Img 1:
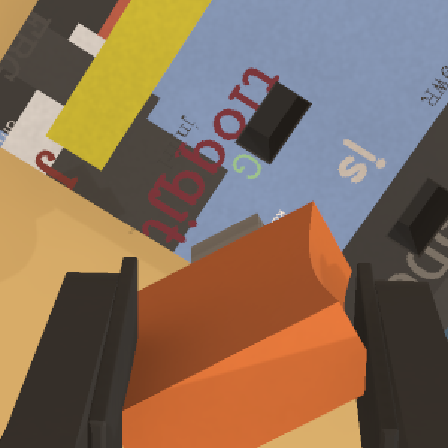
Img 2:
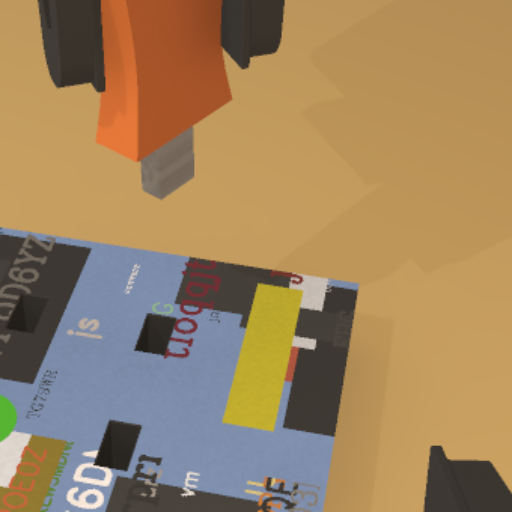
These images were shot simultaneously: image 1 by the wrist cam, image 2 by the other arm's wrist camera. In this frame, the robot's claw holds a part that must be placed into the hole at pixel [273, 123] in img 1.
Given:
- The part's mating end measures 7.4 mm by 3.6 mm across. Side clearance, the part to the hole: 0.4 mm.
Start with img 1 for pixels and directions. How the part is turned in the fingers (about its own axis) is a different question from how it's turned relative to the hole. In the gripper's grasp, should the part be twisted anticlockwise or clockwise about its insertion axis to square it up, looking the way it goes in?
Clockwise
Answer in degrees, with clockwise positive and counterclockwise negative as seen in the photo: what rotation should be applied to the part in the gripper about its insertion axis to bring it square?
+30°
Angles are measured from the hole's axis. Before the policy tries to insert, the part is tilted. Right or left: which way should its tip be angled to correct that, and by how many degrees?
Right, 3 degrees
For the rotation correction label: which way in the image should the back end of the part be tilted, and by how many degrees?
Left, 3°
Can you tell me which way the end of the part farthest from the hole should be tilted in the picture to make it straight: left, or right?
Left
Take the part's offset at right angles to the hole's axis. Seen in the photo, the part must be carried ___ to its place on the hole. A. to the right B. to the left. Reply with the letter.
A
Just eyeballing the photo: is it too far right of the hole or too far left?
It's too far left.
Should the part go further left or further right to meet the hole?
right
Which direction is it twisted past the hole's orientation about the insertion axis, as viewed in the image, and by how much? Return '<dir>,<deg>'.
clockwise,29
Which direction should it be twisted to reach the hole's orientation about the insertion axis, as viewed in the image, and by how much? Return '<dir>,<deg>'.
counterclockwise,29
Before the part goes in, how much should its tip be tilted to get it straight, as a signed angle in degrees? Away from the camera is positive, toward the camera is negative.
+2°
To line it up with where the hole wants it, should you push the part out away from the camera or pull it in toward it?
Pull in
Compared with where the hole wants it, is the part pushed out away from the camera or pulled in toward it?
Pushed out
